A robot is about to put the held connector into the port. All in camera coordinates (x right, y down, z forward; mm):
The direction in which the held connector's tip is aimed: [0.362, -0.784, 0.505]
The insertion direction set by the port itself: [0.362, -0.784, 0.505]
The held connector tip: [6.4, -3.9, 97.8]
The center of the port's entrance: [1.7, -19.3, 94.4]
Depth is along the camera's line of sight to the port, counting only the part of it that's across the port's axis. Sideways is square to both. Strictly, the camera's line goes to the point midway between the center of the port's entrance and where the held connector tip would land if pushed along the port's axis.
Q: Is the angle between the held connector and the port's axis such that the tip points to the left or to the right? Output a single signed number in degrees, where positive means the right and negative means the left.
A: 0
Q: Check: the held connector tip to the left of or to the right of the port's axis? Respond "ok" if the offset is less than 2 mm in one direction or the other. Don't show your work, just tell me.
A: Right
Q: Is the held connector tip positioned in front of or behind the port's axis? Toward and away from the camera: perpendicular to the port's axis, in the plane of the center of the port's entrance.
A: Behind
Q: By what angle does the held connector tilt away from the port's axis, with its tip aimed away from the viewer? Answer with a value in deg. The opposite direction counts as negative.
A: 0
